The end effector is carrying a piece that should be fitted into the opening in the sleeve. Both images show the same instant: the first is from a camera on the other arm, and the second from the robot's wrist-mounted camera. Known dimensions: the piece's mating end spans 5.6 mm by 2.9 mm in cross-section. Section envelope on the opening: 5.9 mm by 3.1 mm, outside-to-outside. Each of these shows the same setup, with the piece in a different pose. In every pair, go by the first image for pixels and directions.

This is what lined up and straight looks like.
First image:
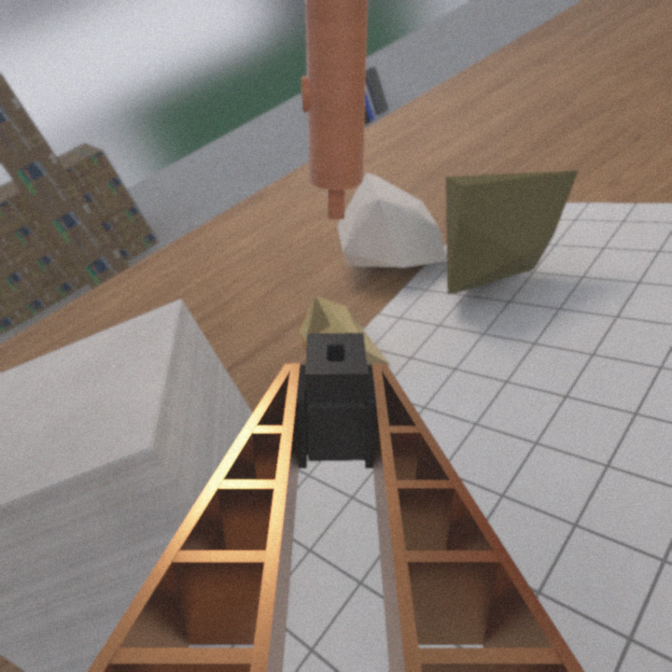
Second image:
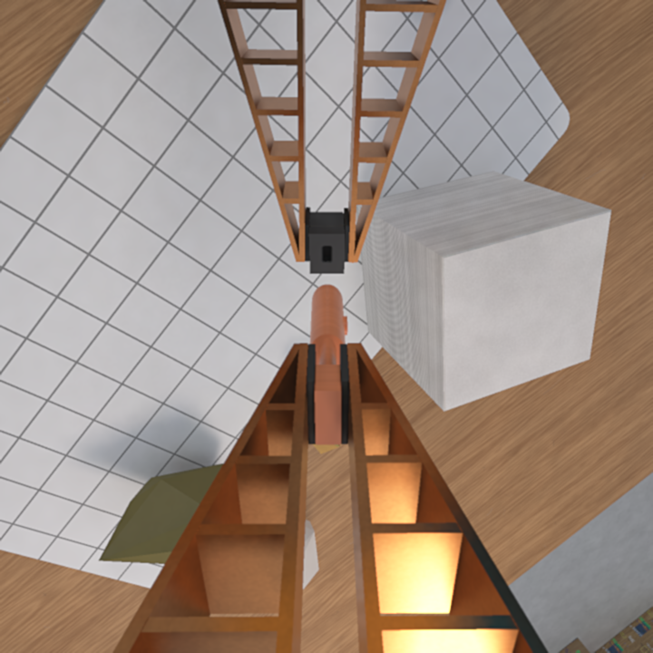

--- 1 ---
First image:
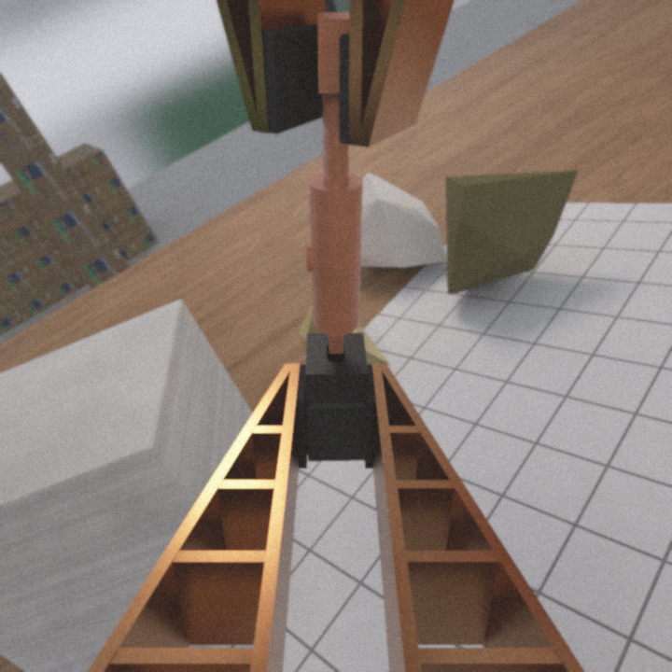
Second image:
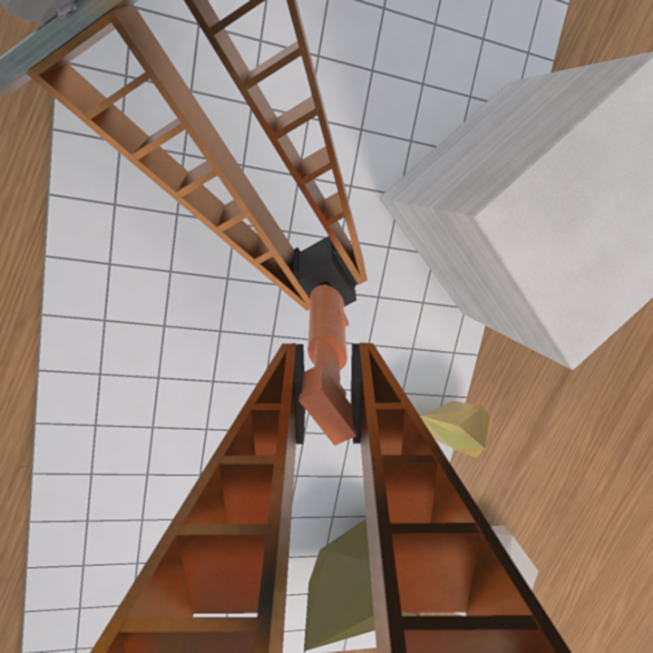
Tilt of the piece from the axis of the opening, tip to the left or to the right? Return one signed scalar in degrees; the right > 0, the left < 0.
0.1

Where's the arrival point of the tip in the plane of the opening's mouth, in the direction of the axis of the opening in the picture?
(336, 352)

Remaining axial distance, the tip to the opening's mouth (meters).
0.0016 m

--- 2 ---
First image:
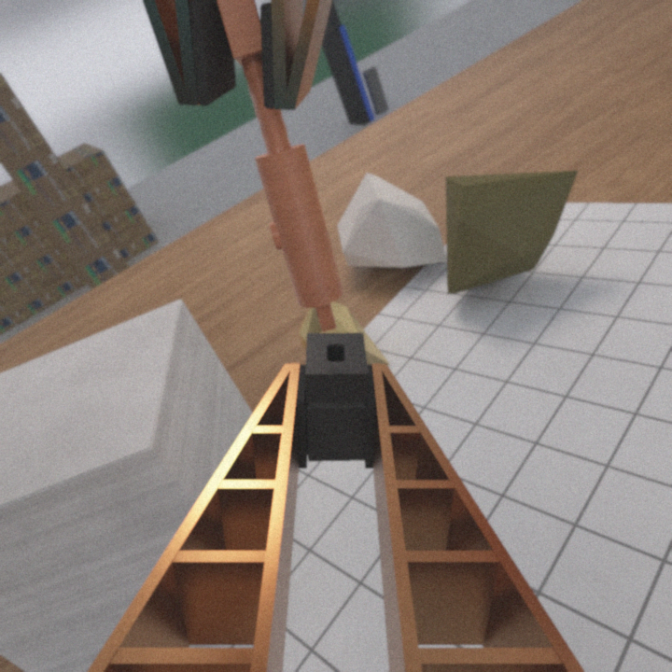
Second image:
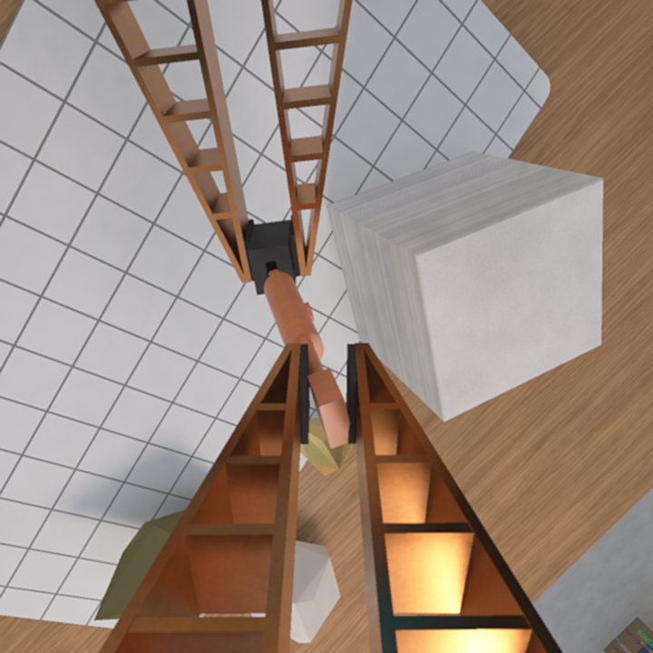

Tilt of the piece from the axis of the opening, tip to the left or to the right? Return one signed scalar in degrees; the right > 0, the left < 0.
14.5

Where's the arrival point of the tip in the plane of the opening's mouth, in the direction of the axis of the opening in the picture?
(328, 354)

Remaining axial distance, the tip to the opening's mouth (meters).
0.0068 m

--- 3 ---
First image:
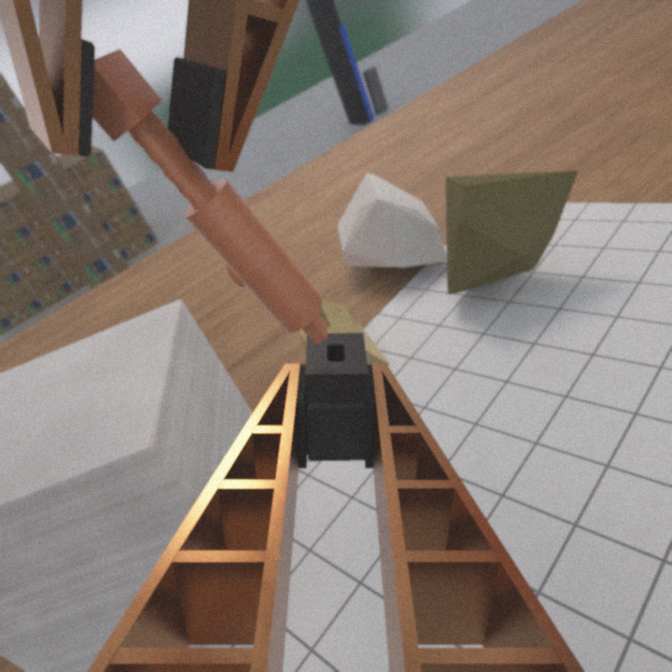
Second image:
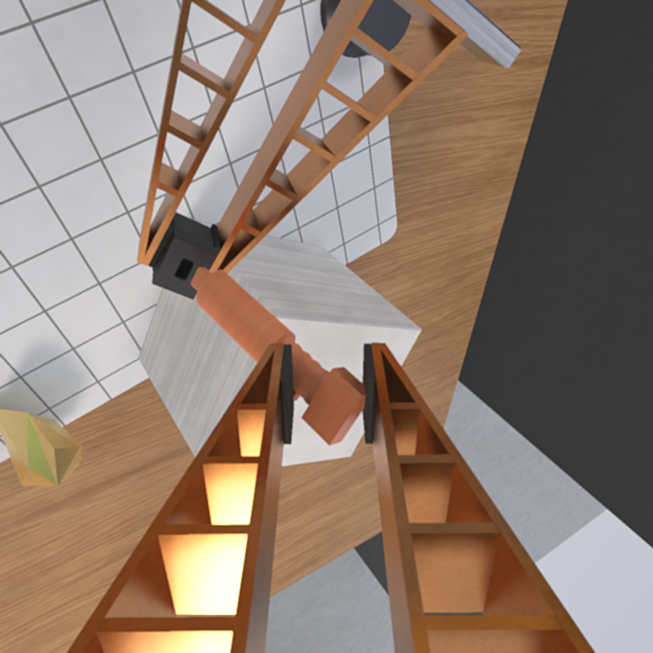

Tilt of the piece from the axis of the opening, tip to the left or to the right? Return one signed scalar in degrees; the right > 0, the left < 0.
34.8

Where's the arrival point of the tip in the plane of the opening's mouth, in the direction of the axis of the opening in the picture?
(322, 358)

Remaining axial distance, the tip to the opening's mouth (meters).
0.0055 m
